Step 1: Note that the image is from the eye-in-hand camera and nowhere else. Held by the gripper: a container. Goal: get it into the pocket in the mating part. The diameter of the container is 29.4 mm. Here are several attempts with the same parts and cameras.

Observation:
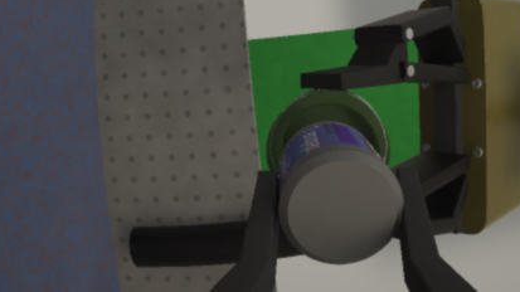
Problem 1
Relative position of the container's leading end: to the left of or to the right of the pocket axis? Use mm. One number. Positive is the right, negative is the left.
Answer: 0
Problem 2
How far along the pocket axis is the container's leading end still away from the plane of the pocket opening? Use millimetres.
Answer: Can't tell exactly from nearly end-on: probably 11 to 30 mm. A look from the side would settle it.

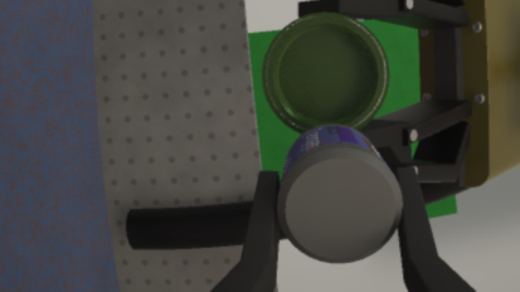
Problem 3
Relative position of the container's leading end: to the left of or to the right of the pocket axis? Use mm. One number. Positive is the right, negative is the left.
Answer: 2
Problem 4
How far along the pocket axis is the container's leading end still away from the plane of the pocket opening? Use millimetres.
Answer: Can't tell exactly from nearly end-on: probably 6 to 25 mm. A look from the side would settle it.

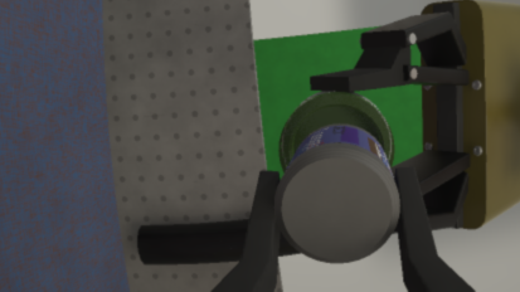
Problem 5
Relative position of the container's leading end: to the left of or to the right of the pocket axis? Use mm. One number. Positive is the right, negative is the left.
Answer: 1
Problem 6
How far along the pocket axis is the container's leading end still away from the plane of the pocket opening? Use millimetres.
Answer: Can't tell exactly from nearly end-on: probably 23 to 44 mm. A look from the side would settle it.

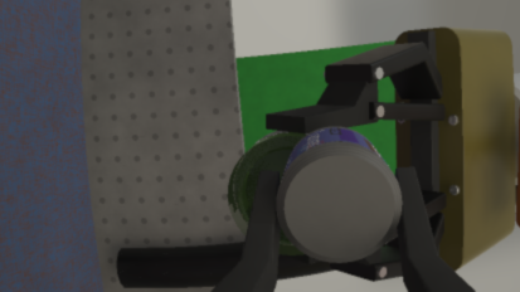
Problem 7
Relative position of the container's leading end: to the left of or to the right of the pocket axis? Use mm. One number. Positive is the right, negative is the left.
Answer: 15
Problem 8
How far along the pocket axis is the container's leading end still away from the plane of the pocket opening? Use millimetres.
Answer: Can't tell exactly from nearly end-on: probably 5 to 24 mm. A look from the side would settle it.

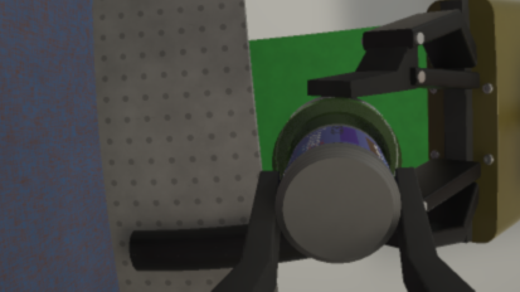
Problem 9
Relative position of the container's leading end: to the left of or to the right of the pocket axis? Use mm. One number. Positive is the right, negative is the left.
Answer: 0
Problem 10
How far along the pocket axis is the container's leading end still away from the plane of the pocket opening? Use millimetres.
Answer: Can't tell exactly from nearly end-on: probably 2 to 21 mm. A look from the side would settle it.

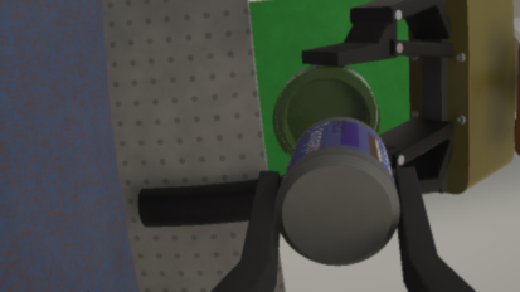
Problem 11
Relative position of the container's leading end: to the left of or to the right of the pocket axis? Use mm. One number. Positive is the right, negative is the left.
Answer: 5
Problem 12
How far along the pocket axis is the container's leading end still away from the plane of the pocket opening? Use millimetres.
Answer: Can't tell exactly from nearly end-on: probably 39 to 61 mm. A look from the side would settle it.

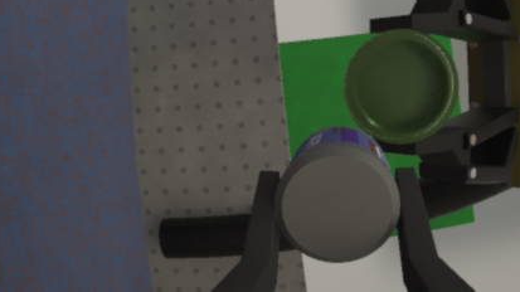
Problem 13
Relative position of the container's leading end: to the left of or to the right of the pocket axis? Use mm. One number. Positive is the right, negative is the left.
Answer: -22
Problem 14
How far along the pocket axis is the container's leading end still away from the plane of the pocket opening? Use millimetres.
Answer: Can't tell exactly from nearly end-on: probably 22 to 43 mm. A look from the side would settle it.

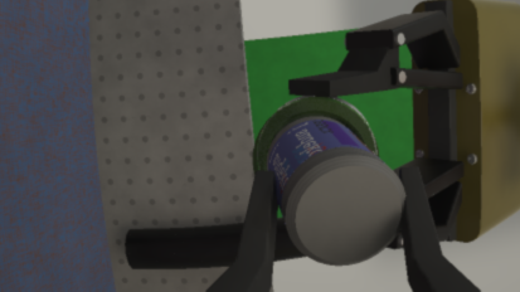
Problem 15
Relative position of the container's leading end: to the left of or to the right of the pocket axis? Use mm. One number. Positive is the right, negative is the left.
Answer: 0
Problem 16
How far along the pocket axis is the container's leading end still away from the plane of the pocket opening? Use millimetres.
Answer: Can't tell exactly from nearly end-on: probably 7 to 26 mm. A look from the side would settle it.
